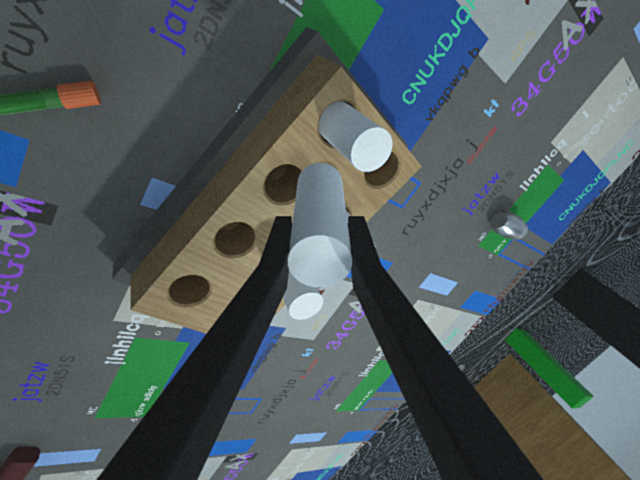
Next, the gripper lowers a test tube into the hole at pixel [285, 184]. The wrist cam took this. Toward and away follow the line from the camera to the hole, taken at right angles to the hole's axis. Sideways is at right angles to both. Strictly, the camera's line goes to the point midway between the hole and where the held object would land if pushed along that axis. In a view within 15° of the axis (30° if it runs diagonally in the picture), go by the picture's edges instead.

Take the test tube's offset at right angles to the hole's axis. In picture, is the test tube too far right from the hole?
Yes
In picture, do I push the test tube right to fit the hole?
No
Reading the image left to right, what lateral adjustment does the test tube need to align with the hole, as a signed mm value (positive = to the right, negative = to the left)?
-13.4 mm
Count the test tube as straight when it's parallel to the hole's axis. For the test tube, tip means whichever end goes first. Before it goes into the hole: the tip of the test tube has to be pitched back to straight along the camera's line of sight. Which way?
Toward the lens
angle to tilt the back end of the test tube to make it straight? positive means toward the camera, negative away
-16.0°
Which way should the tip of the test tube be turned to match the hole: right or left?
Left
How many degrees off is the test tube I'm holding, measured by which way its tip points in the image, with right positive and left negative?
16.1°
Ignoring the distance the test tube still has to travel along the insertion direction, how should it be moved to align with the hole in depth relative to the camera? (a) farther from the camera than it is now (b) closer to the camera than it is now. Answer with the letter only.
a
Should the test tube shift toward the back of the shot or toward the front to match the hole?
Toward the back
